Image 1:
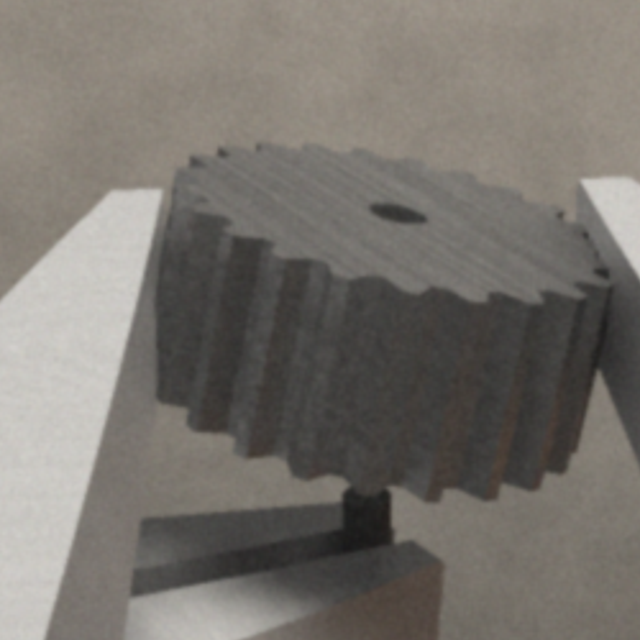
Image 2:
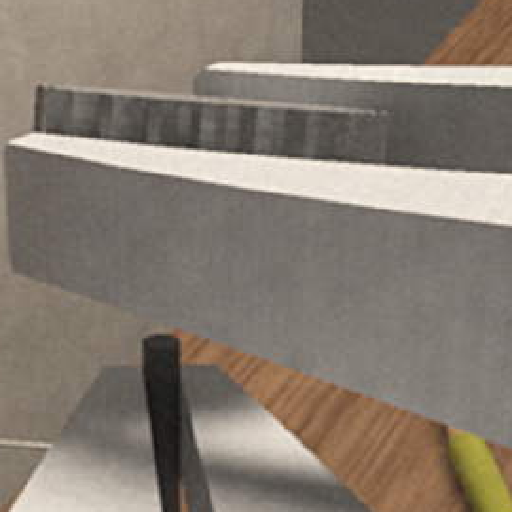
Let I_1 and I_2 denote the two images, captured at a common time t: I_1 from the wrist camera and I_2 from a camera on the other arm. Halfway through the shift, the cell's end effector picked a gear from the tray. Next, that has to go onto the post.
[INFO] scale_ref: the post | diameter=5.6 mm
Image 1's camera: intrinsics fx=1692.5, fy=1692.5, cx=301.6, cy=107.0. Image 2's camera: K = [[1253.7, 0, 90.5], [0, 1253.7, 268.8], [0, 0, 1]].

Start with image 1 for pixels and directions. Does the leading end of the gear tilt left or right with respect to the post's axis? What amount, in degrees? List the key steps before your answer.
Leading end at (359, 393)
20 mm back along its center line: (397, 218)
If it were straight, that would be at (357, 216)
The difference has a component of 39.9 px right
At about 9.6 px/mm, that's 39.9 / 9.6 = 4.2 mm
Its rear end leans asin(4.2 / 20) = 12° that way, so its leading end points left
So: 12 degrees left

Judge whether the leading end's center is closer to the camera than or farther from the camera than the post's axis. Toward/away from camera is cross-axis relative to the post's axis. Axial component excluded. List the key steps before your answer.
Image 1: leading end at (359, 393), post at (366, 495)
Image 2: leading end at (197, 248), post at (161, 341)
Let g be the gap along the axis, d the offset away from image 1's camera, and s the offset to the right in image 1
s ≈ -0.6 mm
In image 1 it looks 10.7 mm out along the axis: 0.88 g + 0.47 d = 10.7
In image 2 it looks 4.9 mm across the axis (right is positive): -0.85 d + 0.52 s = 4.9
Solving: g = 15.4 mm, d = -6.1 mm
So: Closer

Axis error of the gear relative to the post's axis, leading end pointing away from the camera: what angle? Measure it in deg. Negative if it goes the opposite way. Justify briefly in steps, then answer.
If it were straight, the gear would be seen about 65° from end-on
It's seen about 67° from end-on
Its rear end leans 67 - 65 = 2° farther from the camera, so its leading end points closer to the camera
So: -2
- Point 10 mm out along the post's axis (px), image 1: (365, 413)
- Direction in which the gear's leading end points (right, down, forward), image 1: [-0.19, 0.95, 0.24]
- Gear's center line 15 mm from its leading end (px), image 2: (206, 139)
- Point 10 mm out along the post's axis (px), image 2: (161, 276)
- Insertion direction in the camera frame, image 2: [0.02, 0.94, 0.34]
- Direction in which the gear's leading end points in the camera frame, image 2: [-0.08, 0.98, 0.16]
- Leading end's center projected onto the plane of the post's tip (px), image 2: (196, 351)
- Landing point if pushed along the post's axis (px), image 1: (361, 522)
